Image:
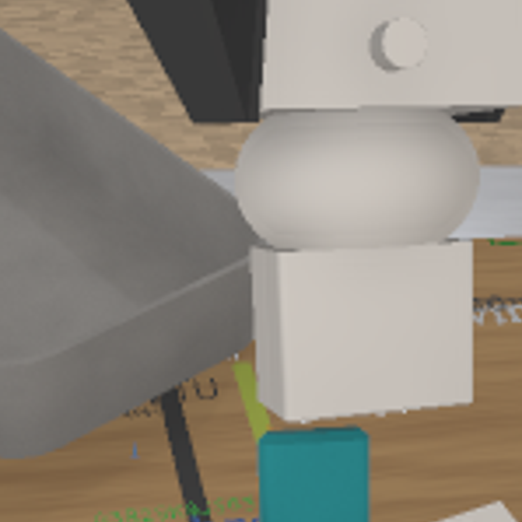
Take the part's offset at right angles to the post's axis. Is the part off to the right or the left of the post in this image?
The right
